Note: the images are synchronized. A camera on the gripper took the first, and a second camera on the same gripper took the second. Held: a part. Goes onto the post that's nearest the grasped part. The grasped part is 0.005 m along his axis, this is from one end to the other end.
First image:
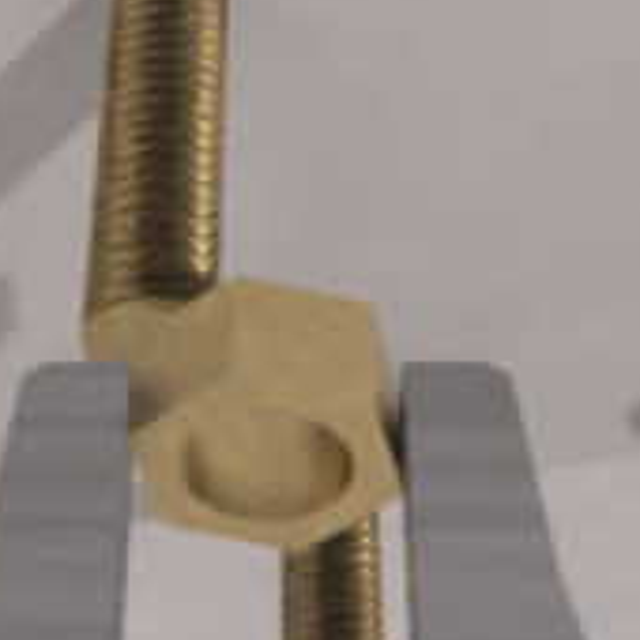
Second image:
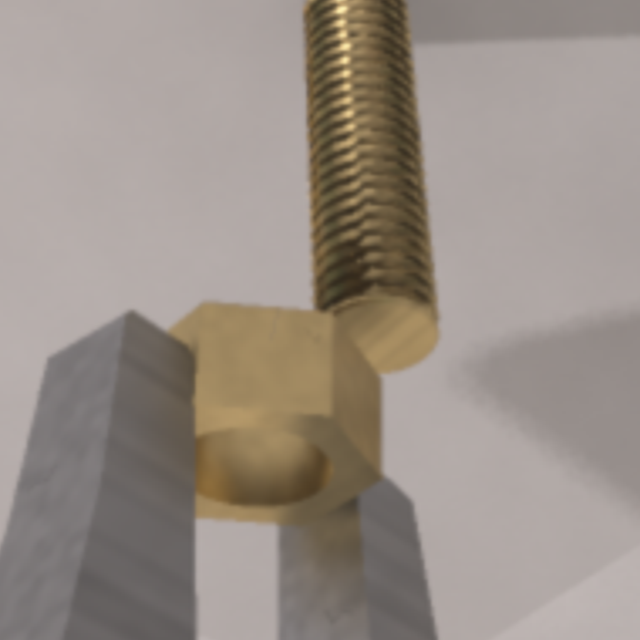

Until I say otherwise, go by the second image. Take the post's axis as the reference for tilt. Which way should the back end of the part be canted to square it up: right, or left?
It should be canted right.
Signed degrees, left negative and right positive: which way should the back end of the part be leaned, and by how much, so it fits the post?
+2.8°
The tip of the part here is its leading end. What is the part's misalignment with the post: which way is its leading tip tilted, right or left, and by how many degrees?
Right, 2.8 degrees
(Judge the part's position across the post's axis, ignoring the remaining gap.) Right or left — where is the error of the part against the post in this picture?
Left
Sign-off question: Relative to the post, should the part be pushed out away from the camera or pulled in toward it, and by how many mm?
Out away from the camera, 2.2 mm
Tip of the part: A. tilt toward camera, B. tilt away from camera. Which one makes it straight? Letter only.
B
